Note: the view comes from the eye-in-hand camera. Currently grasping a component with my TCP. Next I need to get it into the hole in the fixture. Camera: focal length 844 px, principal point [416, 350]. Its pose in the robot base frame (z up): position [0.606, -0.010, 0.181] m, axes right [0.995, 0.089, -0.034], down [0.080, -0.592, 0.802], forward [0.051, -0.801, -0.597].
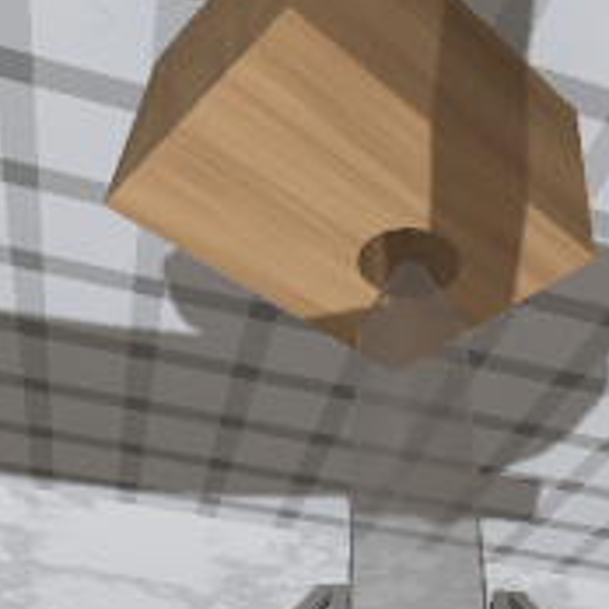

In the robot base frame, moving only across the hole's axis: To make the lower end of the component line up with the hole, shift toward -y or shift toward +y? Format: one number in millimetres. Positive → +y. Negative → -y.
-6.6
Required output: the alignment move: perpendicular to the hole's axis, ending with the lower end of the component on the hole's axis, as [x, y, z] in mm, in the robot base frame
[0.1, -6.6, 0.0]
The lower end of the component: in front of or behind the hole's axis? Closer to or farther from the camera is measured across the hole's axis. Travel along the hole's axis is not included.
in front
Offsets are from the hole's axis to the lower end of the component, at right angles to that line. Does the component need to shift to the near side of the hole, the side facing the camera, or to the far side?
far
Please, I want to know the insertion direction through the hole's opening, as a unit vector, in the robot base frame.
[0.00, 0.00, -1.00]
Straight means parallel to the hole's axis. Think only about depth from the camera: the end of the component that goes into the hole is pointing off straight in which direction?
Away from the camera
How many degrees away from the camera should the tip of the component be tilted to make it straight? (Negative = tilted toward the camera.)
-6°
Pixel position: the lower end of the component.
[410, 270]
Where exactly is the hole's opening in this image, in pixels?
[409, 264]
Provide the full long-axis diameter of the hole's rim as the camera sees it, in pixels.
103
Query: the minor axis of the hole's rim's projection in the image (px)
70
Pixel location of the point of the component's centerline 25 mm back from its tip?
[412, 393]
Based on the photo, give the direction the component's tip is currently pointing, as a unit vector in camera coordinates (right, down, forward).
[-0.02, -0.74, 0.67]
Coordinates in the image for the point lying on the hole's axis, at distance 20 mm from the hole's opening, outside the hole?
[404, 361]
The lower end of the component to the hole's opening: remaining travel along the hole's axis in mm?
7.2 mm
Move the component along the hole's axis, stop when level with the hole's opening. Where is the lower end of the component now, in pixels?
[411, 237]
